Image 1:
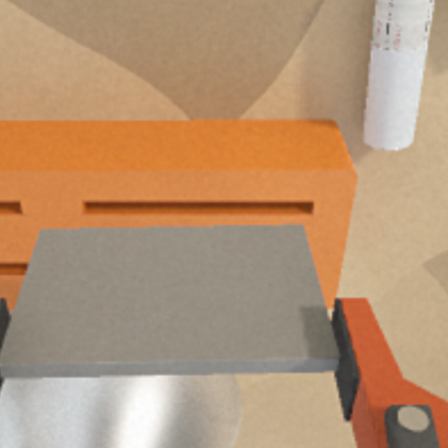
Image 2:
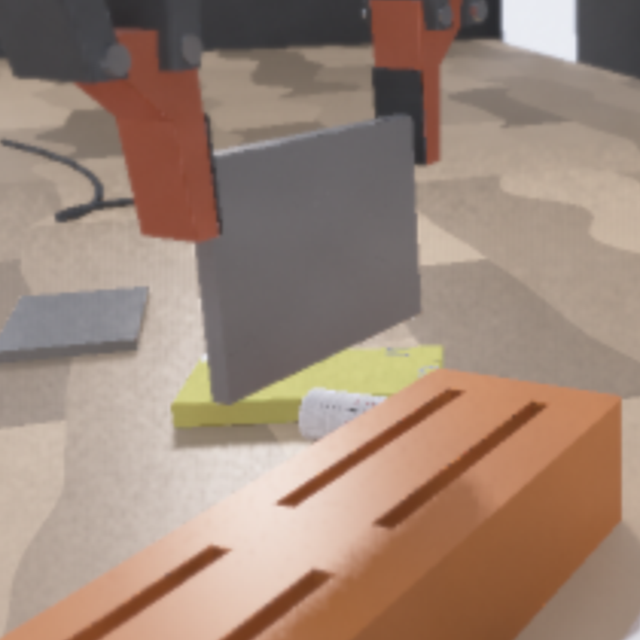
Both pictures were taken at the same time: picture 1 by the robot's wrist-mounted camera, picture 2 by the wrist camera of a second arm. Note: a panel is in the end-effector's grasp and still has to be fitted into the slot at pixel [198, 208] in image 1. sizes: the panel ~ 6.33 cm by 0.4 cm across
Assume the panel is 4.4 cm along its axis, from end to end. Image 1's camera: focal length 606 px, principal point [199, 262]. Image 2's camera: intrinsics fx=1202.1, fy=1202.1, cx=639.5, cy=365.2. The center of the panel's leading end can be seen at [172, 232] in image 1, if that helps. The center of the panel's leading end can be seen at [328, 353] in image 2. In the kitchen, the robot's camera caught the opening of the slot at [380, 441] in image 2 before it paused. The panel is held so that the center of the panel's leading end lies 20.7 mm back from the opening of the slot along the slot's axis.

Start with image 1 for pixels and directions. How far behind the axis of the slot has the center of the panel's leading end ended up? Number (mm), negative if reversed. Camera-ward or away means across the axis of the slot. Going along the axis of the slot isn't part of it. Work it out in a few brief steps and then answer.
Image 1: leading end at [172, 232], slot at [198, 208]
Image 2: leading end at [328, 353], slot at [380, 441]
Let g be the gap along the axis, d the offset away from image 1's camera, and s the offset to the right in image 1
s ≈ -6.3 mm
In image 1 it looks 6.0 mm out along the axis: 0.54 g + 0.84 d + 0.03 s = 6.0
In image 2 it looks 18.6 mm out along the axis: 0.92 g - 0.25 d + 0.31 s = 18.6
Solving: g = 20.7 mm, d = -6.0 mm
Final answer: -6.0
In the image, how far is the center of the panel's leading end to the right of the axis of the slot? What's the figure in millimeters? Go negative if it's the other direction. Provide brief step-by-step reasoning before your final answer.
Leading end at [172, 232], slot at [198, 208]
Gap along the axis ≈ 20.7 mm
Pushed straight in, it lands at [175, 188]
Its miss has a component of 23.3 px to the left
Scale that way ≈ 3.66 px/mm
Offset = 23.3 / 3.66 = 6.4 mm
Final answer: -6.4
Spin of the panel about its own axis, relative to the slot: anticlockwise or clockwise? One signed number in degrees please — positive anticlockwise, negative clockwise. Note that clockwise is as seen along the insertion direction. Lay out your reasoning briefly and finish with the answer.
Across its leading end, its midline runs from [41, 235] to [302, 230]
Matched to the slot, that would run from [41, 235] to [302, 230]
So it's rolled about 0°
Final answer: 0
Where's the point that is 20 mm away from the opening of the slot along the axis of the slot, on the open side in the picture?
[197, 251]
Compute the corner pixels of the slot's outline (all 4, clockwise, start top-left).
[82, 201], [314, 201], [312, 215], [84, 215]
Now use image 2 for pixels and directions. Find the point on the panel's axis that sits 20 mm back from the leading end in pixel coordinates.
[321, 256]
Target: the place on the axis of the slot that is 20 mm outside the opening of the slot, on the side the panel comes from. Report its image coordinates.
[372, 351]
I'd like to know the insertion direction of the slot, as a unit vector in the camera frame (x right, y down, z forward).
[0.00, 0.94, 0.35]
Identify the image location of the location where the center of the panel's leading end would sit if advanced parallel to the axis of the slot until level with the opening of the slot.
[337, 447]
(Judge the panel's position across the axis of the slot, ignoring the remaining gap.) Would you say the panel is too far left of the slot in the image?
Yes
